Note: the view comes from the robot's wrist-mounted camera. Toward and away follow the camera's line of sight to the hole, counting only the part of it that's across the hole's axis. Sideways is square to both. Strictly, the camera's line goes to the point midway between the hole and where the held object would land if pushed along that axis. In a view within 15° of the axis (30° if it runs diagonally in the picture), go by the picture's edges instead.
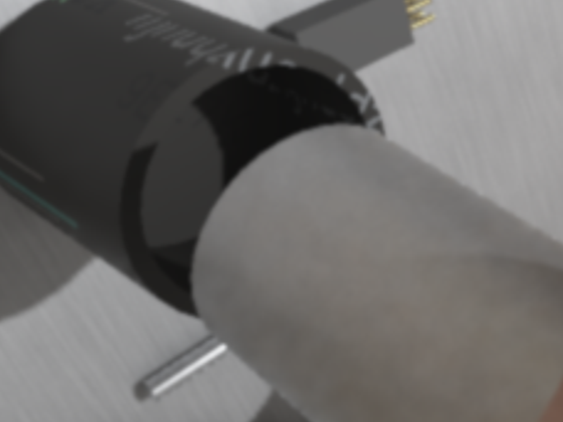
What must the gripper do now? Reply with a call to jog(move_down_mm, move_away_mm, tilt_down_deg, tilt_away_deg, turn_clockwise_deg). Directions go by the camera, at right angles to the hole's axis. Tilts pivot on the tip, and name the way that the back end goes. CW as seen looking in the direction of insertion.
jog(-3.2, 3.4, -5, -4, 0)
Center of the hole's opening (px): (266, 185)
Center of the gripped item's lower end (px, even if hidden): (303, 234)
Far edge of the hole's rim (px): (350, 231)
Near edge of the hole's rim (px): (166, 130)
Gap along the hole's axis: 16.3 mm
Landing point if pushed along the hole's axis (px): (233, 196)
